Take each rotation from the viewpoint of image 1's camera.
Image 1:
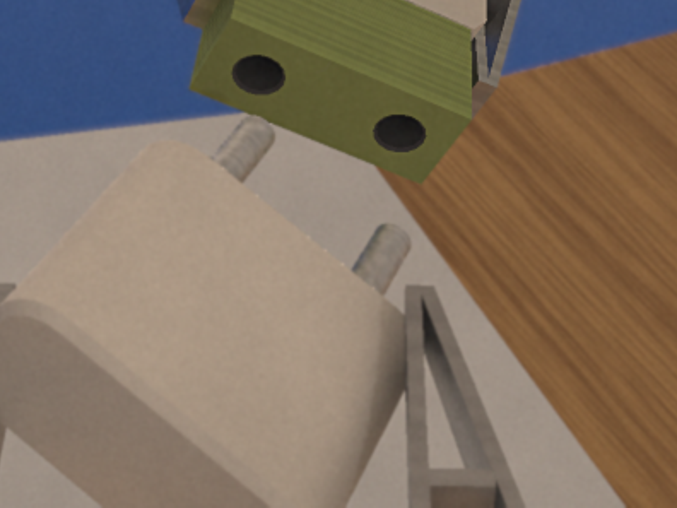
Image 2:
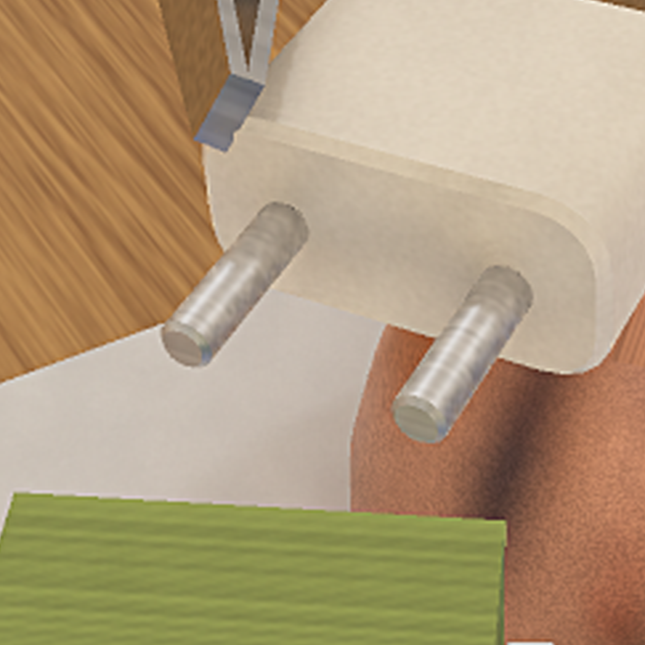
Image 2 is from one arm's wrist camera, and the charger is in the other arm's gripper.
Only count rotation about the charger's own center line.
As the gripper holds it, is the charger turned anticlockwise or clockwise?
clockwise
